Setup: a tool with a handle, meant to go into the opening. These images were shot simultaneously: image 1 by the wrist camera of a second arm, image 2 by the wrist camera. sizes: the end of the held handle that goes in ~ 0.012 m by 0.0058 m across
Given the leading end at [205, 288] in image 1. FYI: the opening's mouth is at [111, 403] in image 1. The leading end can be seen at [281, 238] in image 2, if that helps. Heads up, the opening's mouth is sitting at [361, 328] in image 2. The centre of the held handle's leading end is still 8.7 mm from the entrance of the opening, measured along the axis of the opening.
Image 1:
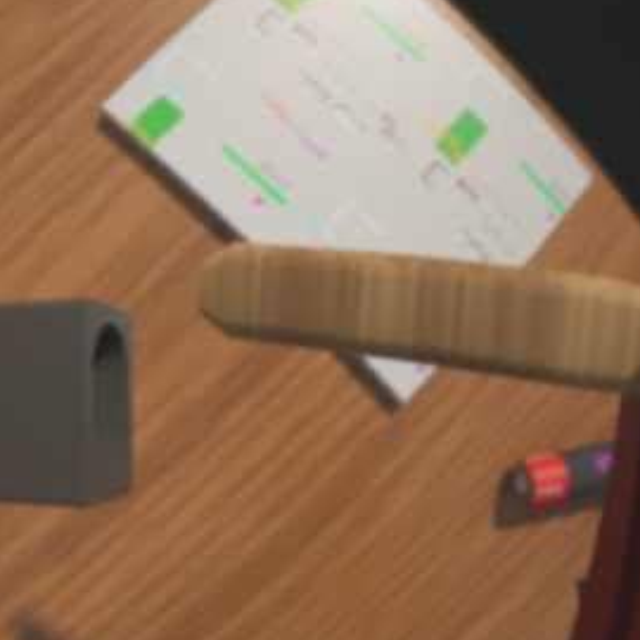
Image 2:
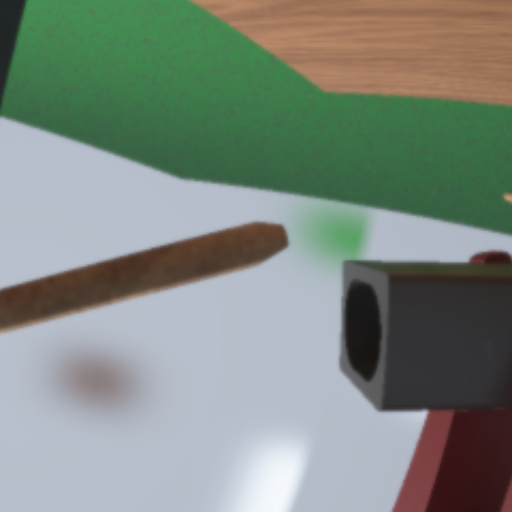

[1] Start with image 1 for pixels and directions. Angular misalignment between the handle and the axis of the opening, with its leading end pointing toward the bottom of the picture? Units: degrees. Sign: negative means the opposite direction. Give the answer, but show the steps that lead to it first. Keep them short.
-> Leading end at [205, 288]
50 mm back along its center line: [619, 338]
If it were straight, that would be at [597, 283]
The difference has a component of 58.8 px toward the bottom of the picture
At about 8.94 px/mm, that's 58.8 / 8.94 = 6.6 mm
Its back end leans asin(6.6 / 50) = 8° that way, so its leading end points toward the top of the picture
Answer: -8
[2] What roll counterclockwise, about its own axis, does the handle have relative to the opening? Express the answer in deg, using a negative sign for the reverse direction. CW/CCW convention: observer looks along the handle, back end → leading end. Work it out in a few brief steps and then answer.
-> Across its leading end, its midline runs from [204, 316] to [207, 259]
Matched to the opening, that would run from [202, 316] to [209, 260]
So it's rolled about 11° counterclockwise
Answer: 11
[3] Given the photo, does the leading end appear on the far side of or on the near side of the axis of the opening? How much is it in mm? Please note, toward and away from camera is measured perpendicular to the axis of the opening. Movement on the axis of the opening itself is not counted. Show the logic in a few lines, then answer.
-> Image 1: leading end at [205, 288], opening at [111, 403]
Image 2: leading end at [281, 238], opening at [361, 328]
Let g be the gap along the axis, d the offset away from image 1's camera, and s the offset downward in image 1
s ≈ -13.4 mm
In image 1 it looks 11.9 mm out along the axis: 0.94 g + 0.33 d + 0.03 s = 11.9
In image 2 it looks -13.3 mm across the axis (down is positive): -1.0 d + 0.08 s = -13.3
Solving: g = 8.8 mm, d = 12.2 mm
Answer: 12.2 mm to the far side
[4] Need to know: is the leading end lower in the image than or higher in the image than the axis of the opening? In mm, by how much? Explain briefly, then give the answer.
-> Leading end at [205, 288], opening at [111, 403]
Gap along the axis ≈ 8.7 mm
Pushed straight in, it lands at [139, 291]
Its miss has a component of 110.8 px toward the top of the picture
Scale that way ≈ 8.27 px/mm
Offset = 110.8 / 8.27 = 13.4 mm
Answer: 13.4 mm higher
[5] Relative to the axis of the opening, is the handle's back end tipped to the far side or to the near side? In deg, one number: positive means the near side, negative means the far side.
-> 14
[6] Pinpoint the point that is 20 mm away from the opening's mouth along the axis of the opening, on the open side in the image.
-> [289, 403]
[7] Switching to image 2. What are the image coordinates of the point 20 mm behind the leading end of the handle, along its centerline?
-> [153, 271]
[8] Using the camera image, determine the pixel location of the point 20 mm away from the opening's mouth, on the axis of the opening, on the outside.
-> [210, 328]
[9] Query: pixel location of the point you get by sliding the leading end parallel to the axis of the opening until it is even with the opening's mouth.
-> [336, 238]
